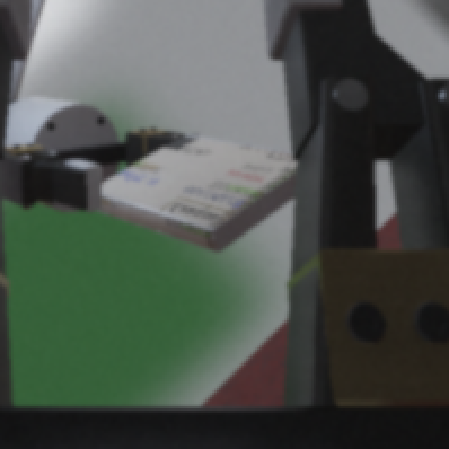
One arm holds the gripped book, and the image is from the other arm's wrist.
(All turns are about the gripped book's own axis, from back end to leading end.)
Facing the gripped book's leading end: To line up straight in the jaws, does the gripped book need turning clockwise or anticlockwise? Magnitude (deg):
19° clockwise
